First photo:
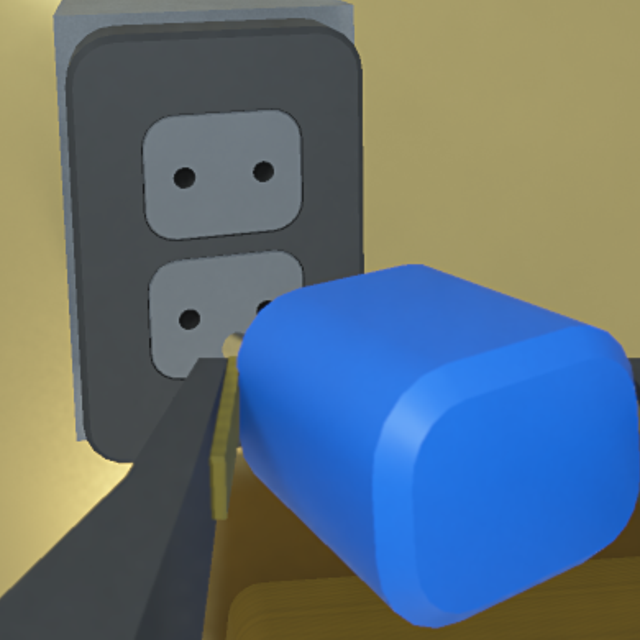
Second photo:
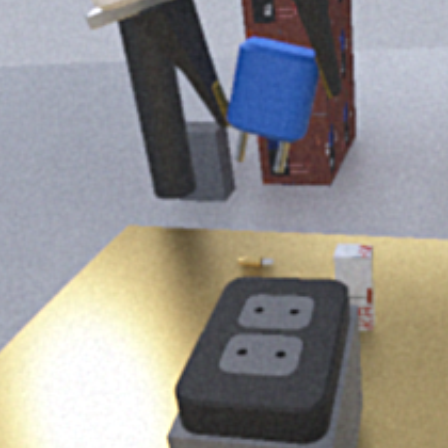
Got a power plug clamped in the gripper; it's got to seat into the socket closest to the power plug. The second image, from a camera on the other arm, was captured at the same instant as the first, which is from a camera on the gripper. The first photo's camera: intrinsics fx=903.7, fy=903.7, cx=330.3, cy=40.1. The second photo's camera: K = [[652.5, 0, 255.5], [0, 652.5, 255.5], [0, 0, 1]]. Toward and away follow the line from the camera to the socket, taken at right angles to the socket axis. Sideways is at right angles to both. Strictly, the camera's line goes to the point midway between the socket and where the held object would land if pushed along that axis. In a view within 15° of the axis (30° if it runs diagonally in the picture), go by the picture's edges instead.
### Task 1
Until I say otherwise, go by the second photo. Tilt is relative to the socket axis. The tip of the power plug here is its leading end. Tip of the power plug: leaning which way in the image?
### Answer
Left
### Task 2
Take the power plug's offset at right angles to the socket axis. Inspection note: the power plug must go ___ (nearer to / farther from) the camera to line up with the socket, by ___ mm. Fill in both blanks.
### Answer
Farther from, 1.6 mm
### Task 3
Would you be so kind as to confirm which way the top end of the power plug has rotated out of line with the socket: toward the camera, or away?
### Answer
Away
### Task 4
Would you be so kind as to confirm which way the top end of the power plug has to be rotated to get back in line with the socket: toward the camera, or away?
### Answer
Toward
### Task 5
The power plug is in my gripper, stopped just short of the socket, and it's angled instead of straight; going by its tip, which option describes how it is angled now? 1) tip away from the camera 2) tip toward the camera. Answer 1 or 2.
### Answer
2
